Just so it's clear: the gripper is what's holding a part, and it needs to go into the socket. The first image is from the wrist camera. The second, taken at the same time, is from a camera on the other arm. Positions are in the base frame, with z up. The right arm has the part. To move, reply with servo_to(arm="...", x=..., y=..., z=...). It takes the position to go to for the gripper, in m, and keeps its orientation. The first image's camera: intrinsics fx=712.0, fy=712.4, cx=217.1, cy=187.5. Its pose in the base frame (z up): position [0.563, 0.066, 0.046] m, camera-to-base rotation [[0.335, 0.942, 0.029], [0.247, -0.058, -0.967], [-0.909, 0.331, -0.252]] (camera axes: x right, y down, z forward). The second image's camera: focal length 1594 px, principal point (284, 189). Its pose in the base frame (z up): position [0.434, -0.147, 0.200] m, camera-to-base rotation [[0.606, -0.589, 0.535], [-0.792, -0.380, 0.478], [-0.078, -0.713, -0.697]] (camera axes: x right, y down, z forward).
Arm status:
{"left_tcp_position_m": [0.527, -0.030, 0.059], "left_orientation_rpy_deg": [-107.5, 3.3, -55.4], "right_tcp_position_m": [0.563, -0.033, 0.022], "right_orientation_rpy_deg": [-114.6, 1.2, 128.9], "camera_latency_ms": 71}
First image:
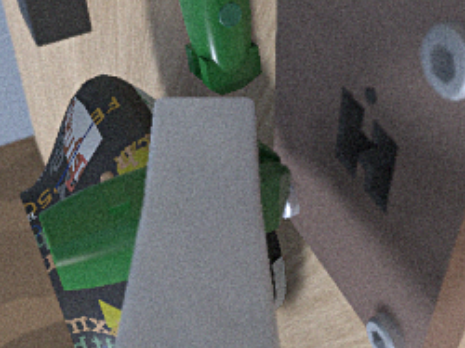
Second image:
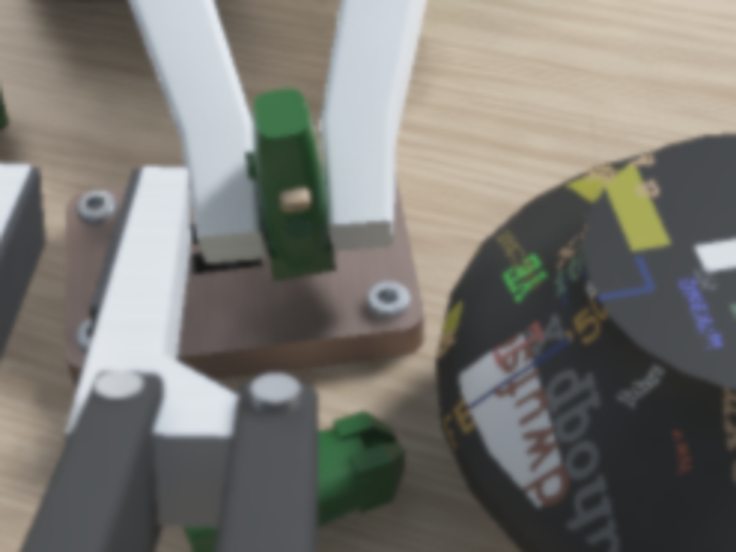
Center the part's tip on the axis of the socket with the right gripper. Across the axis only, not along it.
servo_to(arm="right", x=0.563, y=-0.016, z=0.022)
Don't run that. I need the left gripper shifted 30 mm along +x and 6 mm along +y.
servo_to(arm="left", x=0.557, y=-0.024, z=0.059)
